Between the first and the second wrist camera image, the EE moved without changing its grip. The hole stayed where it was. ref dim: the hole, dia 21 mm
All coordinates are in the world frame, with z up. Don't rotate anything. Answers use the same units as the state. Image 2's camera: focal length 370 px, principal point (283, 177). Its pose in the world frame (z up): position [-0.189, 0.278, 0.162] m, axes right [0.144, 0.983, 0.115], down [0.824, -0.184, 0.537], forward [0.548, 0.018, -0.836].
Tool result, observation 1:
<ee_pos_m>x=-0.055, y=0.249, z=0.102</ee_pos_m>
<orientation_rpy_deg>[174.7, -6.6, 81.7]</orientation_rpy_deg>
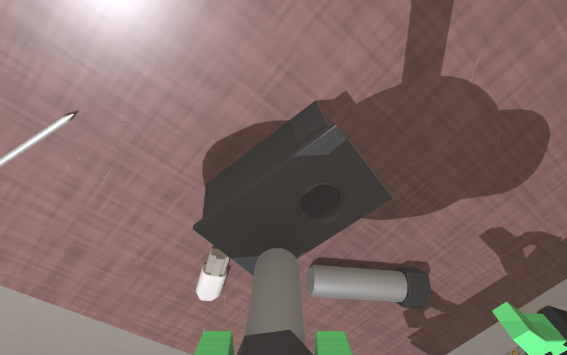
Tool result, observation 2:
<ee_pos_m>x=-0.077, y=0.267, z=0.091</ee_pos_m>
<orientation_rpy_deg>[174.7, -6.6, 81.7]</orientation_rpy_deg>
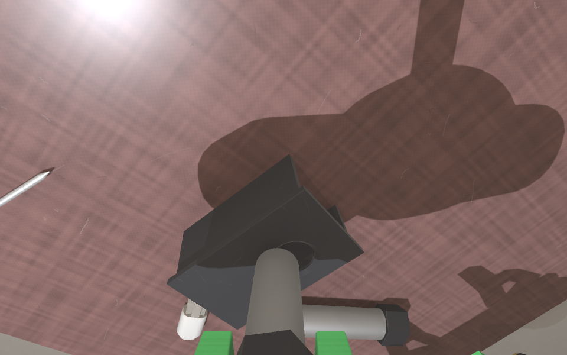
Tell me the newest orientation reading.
[174.7, -6.6, 81.7]
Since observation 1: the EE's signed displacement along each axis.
x=-0.022, y=0.018, z=-0.011
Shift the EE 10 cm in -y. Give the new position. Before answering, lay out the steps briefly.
Now at x=-0.077, y=0.267, z=0.091
Move by x=0.000, y=-0.100, z=0.000
x: -0.077 + 0.000 = -0.077
y: 0.267 - 0.100 = 0.167
z: 0.091 + 0.000 = 0.091
Answer: x=-0.077, y=0.167, z=0.091
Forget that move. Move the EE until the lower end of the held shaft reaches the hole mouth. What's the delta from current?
x=0.001, y=0.008, z=-0.003
